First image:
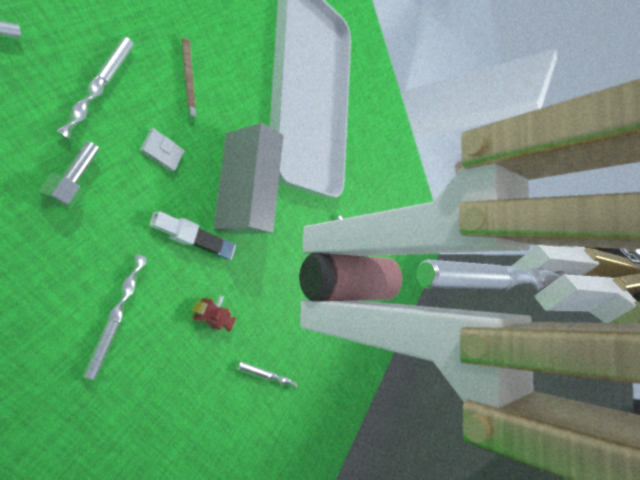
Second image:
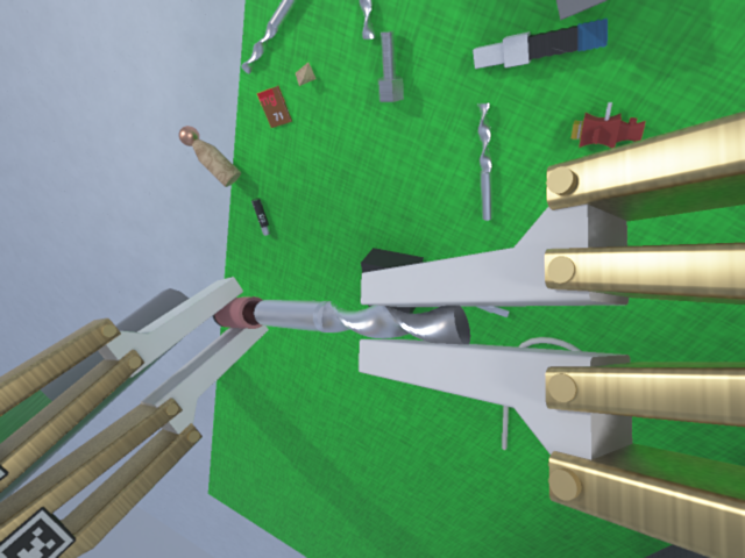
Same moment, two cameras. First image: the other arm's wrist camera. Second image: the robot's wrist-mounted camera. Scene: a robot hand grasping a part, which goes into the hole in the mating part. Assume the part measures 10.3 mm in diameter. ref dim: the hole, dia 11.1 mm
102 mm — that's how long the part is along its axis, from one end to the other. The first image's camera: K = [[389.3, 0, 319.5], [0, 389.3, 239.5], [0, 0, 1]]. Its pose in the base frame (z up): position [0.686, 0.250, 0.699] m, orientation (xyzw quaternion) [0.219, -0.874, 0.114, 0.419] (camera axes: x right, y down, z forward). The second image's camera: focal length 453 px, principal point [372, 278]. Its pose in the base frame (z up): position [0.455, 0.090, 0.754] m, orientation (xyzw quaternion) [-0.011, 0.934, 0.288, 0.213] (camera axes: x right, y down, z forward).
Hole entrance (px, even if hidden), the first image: [386, 278]
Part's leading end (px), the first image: [425, 273]
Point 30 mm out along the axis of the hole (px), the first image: [441, 280]
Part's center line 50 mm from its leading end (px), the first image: [505, 277]
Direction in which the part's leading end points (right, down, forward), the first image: [-0.83, -0.08, -0.55]
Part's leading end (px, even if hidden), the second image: [265, 312]
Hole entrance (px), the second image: [254, 312]
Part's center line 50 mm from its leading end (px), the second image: [335, 317]
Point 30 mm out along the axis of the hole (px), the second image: [289, 313]
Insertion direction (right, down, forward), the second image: [-0.65, 0.05, 0.76]
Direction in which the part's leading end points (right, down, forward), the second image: [-0.63, 0.03, 0.77]
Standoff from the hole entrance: 17.1 mm
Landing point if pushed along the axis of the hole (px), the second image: [246, 312]
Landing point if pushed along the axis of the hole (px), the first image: [392, 272]
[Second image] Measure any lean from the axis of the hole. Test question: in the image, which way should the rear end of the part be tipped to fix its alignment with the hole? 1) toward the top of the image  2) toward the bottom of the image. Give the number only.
1
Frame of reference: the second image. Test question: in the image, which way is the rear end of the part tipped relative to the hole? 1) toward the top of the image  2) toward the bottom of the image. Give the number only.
2
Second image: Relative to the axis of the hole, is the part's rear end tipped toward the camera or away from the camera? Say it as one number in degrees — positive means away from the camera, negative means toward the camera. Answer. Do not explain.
-2
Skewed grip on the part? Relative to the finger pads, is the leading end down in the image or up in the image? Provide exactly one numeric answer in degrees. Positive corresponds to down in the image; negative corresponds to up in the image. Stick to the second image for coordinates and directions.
-2
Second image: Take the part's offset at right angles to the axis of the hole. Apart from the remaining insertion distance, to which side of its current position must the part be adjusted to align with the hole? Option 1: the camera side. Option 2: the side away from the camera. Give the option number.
2
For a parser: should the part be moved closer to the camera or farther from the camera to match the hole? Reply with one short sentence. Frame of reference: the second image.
It should be moved farther from the camera.
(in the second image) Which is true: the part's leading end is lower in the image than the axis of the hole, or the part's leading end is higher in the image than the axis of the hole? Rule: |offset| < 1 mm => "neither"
neither
